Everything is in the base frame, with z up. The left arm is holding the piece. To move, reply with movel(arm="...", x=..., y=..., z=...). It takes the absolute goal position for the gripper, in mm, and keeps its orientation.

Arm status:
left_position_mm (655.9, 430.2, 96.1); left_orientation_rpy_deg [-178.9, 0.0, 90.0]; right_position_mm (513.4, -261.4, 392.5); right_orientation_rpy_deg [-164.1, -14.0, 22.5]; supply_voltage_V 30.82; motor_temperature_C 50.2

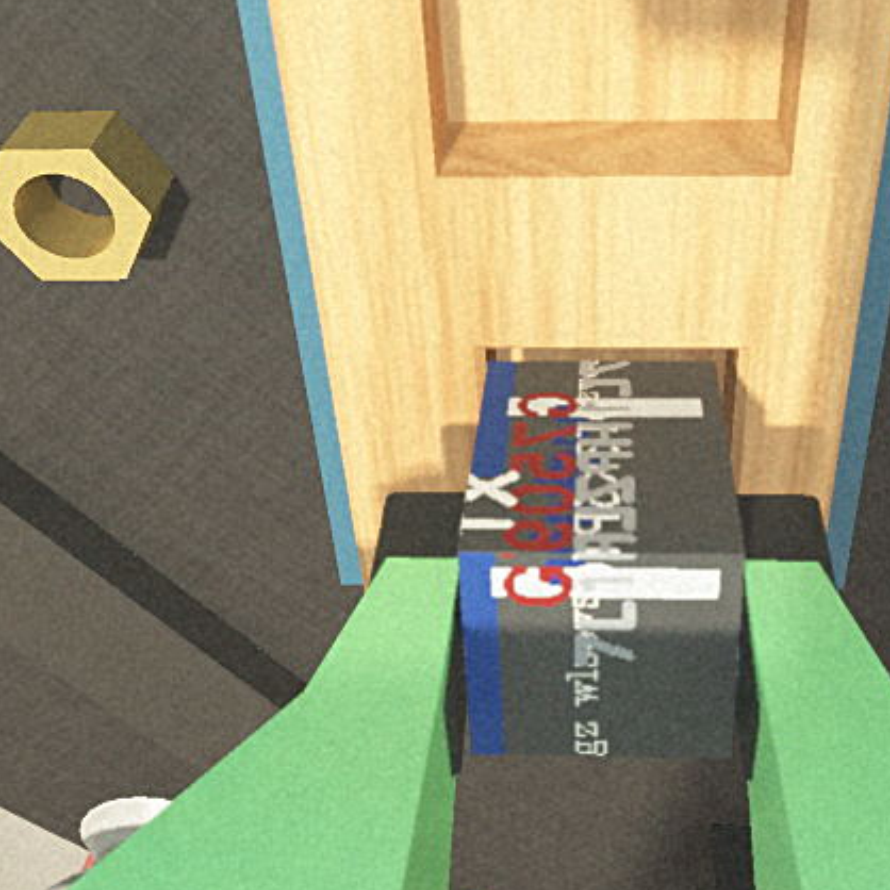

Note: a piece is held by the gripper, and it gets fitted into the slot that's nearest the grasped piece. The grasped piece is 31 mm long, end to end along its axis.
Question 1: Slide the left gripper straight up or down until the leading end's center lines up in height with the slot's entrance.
movel(arm="left", x=655.9, y=430.2, z=92.8)
